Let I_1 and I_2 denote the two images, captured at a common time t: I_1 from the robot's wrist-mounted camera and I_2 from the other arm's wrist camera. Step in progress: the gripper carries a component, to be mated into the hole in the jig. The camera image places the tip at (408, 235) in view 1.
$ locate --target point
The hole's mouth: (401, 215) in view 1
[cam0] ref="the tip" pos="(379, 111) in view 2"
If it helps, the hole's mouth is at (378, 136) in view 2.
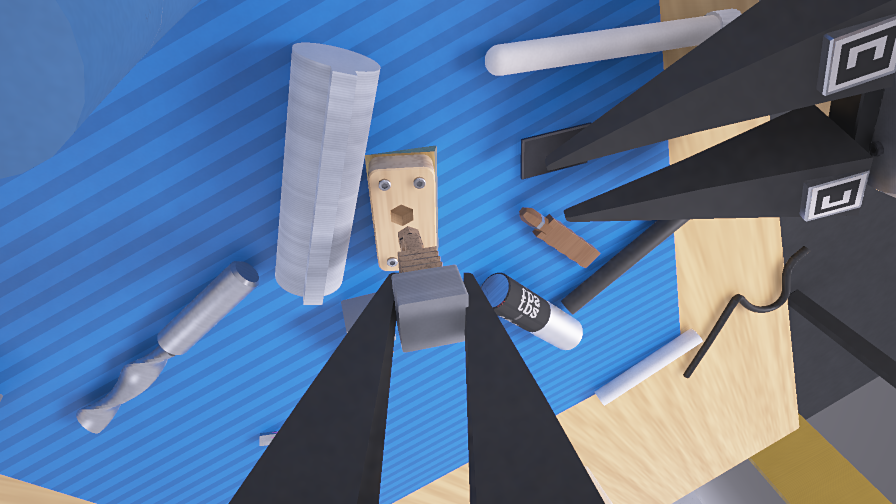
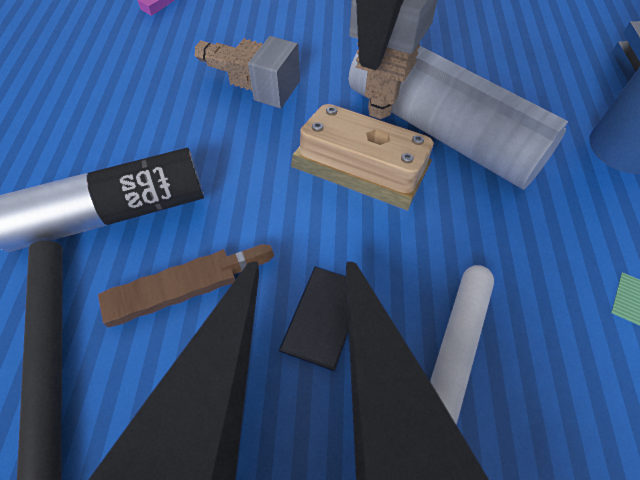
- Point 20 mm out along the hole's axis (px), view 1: (404, 249)
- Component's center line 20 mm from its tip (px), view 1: (419, 272)
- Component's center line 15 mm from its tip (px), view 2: (384, 73)
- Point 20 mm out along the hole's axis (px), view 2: (388, 86)
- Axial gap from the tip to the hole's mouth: 11.0 mm
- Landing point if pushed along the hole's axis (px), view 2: (373, 138)
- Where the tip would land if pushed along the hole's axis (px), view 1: (406, 217)

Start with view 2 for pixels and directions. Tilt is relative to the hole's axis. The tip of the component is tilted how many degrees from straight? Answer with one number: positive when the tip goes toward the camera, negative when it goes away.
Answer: -6.7°

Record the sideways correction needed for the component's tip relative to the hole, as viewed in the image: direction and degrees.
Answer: Left, 2.0°

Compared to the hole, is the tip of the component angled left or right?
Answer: Right.

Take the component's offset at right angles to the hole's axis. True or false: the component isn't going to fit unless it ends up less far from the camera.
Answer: False

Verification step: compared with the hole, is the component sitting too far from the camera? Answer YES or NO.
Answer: NO

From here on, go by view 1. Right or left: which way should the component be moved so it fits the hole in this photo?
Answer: left

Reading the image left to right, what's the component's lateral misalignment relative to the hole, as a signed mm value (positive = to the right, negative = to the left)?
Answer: +1.7 mm
